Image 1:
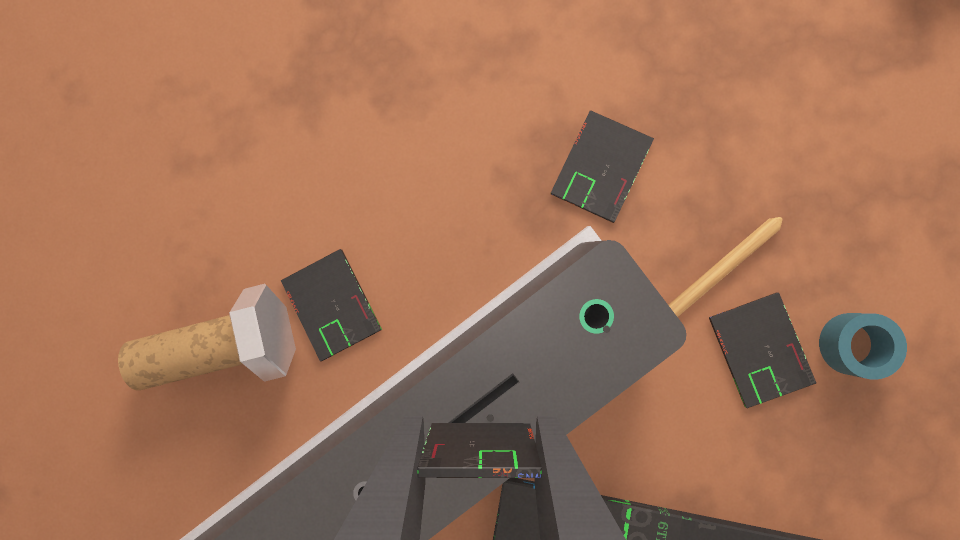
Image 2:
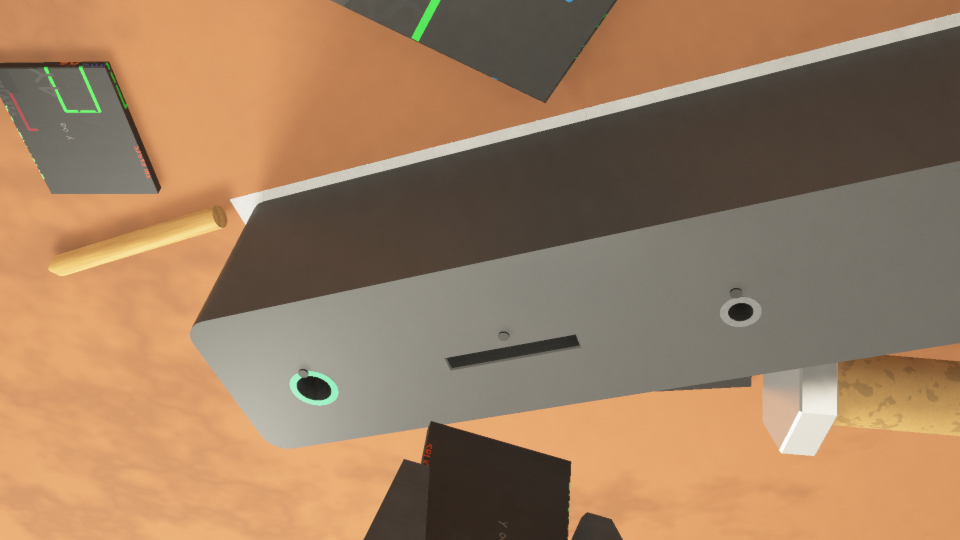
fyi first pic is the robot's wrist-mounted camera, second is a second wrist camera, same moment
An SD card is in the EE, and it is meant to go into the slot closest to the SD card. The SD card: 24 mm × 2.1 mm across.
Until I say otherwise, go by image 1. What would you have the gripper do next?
Twist the SD card 38 degrees anticlockwise, as seen from its back end. Then slide it straight in.
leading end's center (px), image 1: (480, 427)
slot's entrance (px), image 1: (480, 405)
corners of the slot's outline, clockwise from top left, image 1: (442, 428), (512, 374), (518, 382), (448, 435)
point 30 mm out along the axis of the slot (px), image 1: (480, 437)
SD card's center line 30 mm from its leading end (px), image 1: (479, 469)
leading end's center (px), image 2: (499, 444)
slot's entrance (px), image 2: (511, 352)
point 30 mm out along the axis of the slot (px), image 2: (494, 488)
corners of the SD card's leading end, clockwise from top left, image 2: (431, 420), (571, 460), (566, 467), (427, 427)
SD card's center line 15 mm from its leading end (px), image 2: (490, 522)
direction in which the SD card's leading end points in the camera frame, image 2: [0.10, -0.64, 0.76]
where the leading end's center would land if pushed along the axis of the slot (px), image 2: (511, 352)
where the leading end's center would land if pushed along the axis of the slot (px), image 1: (480, 405)
